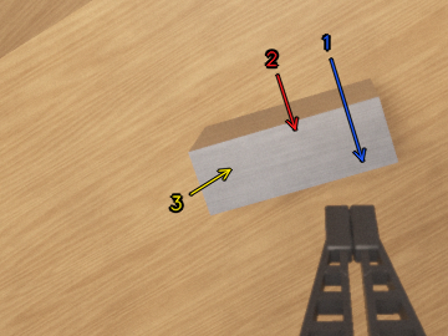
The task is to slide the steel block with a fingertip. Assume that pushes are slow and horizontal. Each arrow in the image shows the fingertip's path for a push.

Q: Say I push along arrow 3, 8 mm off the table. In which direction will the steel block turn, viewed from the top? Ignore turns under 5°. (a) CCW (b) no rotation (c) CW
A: b
